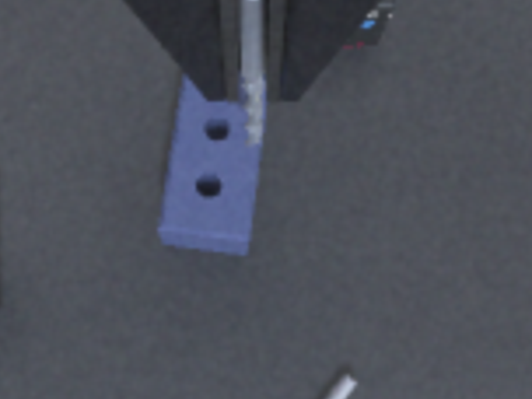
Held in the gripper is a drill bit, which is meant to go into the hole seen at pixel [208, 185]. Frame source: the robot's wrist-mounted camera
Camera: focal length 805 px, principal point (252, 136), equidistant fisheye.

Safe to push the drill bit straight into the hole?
Not yet. Swing the drill bit's back end 2.5° right and 2.4° toward the camera, pivoting on its leading end. Move the drill bit 7 mm left and 5 mm toward the camera. Then slide it straight in.
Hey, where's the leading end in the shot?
(252, 141)
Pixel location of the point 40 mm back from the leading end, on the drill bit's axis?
(252, 24)
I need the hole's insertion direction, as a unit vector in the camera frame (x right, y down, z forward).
[-0.04, 0.32, 0.95]
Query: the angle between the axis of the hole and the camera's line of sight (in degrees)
14.9°
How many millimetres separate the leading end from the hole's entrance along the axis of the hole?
Can't tell exactly when looking along the axis: roughly 3 to 18 mm. A side view would settle it.
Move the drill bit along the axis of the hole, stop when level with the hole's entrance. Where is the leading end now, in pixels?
(250, 158)
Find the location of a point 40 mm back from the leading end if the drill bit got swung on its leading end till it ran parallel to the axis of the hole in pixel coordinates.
(266, 38)
